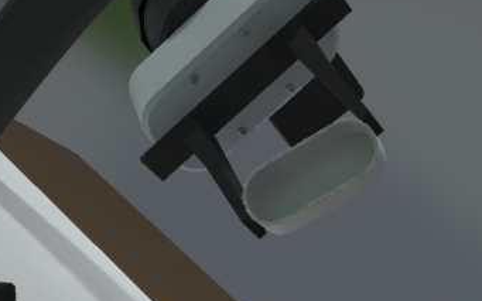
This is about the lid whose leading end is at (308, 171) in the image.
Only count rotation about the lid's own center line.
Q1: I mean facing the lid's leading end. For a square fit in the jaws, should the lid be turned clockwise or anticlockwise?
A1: anticlockwise
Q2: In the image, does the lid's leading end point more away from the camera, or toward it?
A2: toward
